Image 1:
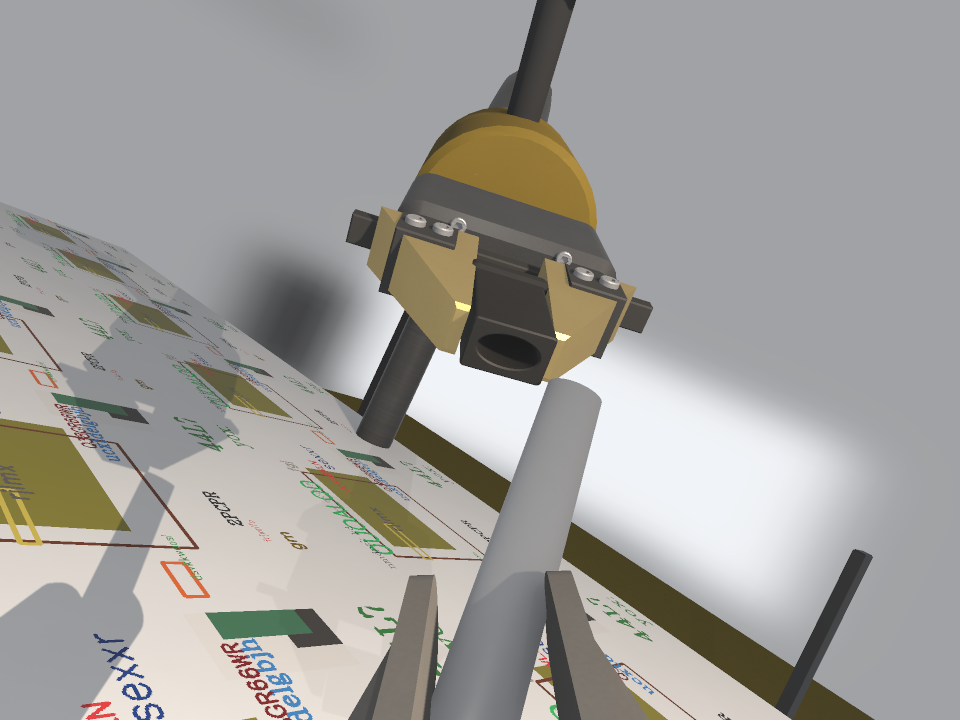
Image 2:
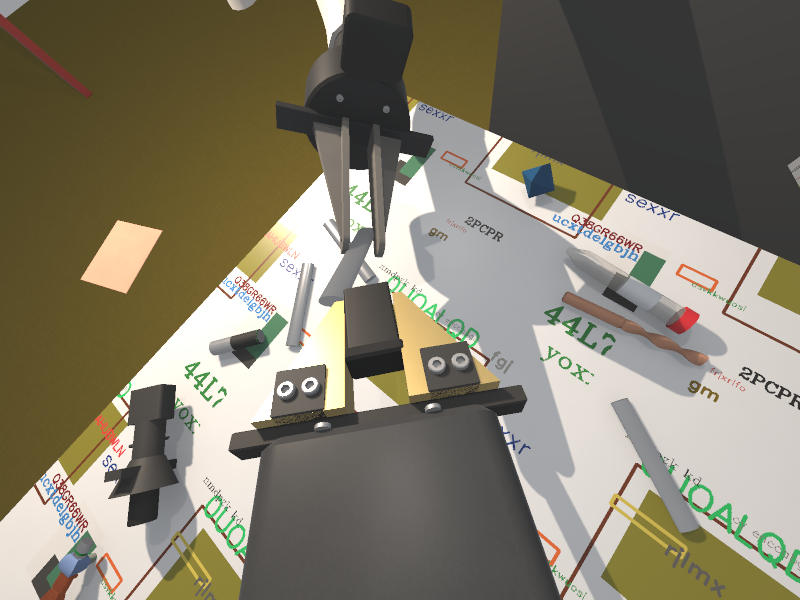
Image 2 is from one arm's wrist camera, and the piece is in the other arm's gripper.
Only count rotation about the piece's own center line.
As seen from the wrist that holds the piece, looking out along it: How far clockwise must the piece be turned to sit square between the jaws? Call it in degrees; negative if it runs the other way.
-18
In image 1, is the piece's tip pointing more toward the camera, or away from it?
away
